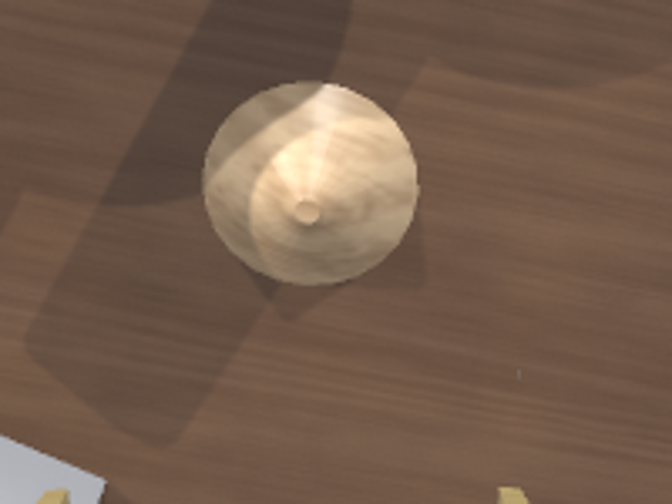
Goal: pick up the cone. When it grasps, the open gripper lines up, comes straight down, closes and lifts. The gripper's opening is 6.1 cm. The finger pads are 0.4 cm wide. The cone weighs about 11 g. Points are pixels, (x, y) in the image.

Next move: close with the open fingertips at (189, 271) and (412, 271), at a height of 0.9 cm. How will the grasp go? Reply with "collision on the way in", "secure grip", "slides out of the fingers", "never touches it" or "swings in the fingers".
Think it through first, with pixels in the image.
Way in: clear.
Between the pads: nothing. They close 0.1 cm short of it.
Answer: never touches it
